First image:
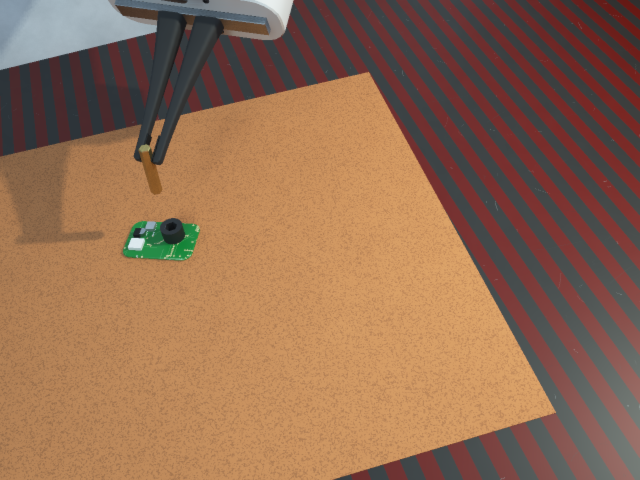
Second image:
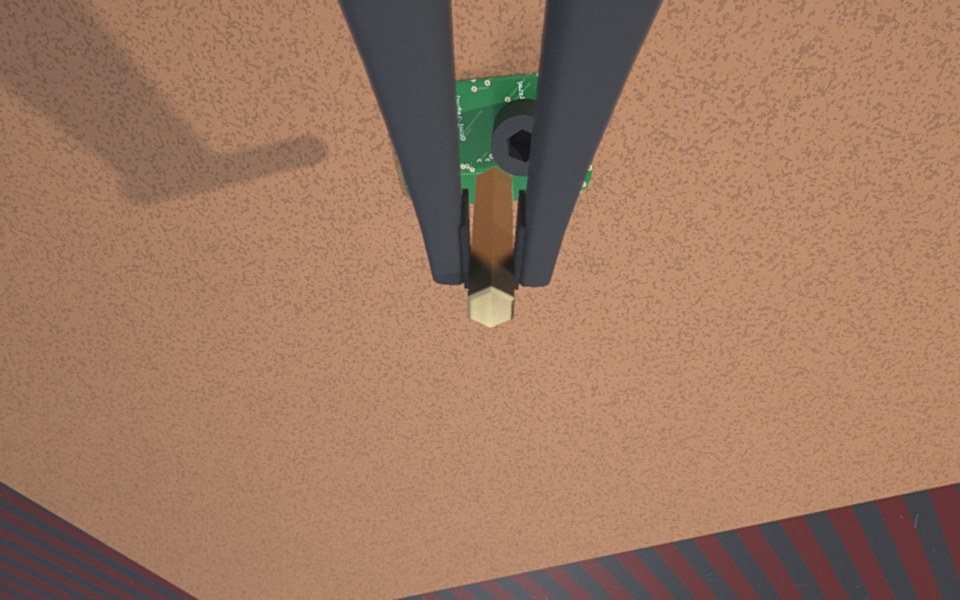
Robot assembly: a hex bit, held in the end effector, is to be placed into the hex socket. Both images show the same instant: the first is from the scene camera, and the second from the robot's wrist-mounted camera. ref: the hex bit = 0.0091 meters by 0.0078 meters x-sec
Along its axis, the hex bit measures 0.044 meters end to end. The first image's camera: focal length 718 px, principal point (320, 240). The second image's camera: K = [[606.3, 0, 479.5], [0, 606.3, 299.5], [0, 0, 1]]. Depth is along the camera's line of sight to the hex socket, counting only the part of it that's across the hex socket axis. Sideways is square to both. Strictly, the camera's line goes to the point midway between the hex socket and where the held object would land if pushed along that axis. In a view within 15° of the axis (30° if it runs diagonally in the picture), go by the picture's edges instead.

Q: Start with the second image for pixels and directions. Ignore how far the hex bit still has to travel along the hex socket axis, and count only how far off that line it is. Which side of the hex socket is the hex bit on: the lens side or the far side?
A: the lens side
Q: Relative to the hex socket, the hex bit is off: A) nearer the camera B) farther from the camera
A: A
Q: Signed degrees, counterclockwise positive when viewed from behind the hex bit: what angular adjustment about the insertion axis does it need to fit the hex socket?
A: +7.6
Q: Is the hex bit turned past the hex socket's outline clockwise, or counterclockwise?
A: clockwise
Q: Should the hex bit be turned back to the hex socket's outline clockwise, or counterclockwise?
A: counterclockwise
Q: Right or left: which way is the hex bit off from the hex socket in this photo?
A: It's off to the left.
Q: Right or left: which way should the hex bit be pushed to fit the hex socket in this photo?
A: It should be pushed to the right.
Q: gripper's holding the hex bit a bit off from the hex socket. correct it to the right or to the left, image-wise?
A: to the right
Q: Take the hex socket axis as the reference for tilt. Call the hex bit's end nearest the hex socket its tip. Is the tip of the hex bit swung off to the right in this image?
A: No.
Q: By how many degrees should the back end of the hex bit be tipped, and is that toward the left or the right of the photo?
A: 2.7°, toward the left.
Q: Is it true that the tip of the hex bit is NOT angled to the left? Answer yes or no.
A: no
